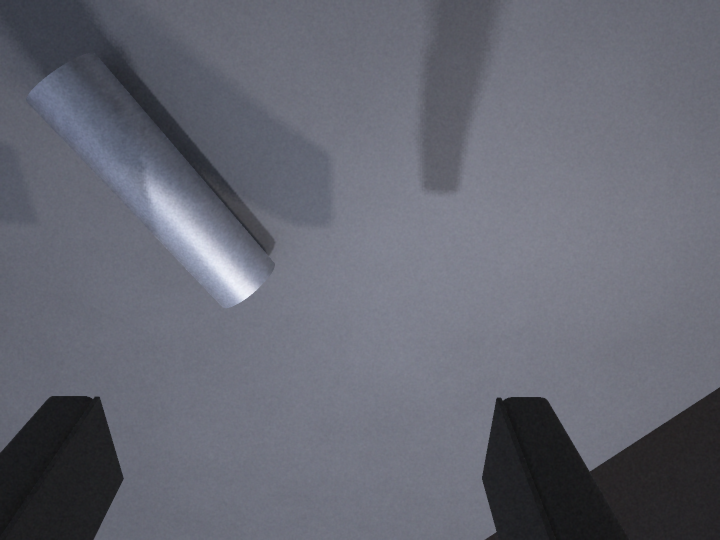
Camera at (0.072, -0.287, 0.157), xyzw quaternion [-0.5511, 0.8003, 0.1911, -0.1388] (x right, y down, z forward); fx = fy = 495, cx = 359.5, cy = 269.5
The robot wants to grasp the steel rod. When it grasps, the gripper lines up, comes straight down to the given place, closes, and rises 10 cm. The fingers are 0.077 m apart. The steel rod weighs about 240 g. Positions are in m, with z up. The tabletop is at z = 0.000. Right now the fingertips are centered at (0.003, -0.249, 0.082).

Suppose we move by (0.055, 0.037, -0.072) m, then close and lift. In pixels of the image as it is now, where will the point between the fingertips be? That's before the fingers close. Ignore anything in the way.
(137, 160)

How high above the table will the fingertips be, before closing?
0.010 m

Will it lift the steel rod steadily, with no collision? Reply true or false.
true

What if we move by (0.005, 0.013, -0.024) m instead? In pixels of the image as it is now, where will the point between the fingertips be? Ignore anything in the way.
(255, 365)

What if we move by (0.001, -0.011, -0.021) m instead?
(350, 356)
